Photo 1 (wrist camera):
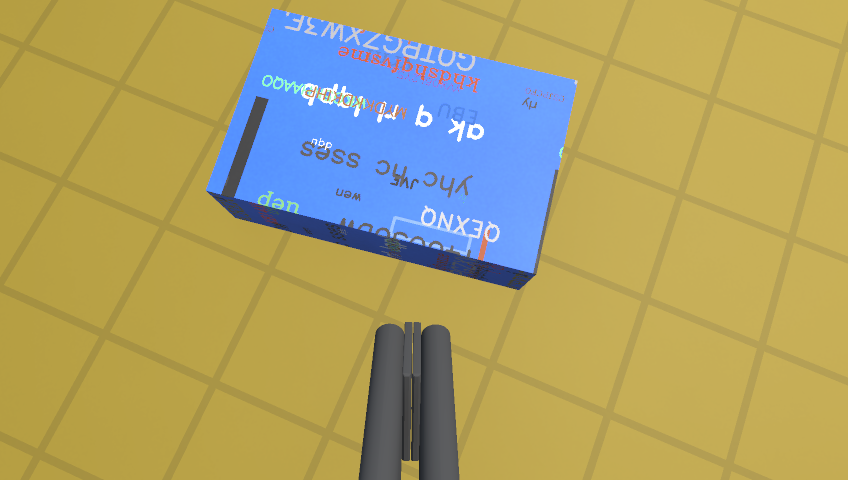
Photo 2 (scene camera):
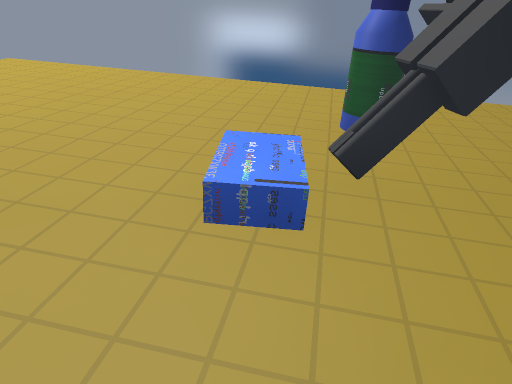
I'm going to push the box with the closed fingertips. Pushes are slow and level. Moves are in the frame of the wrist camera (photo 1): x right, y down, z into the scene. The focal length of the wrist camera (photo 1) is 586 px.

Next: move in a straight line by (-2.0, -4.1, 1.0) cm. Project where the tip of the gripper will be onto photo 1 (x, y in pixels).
(327, 178)

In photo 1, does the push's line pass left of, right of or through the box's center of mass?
Left of it

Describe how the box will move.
It slides, and turns clockwise by about 20° (seen from above).
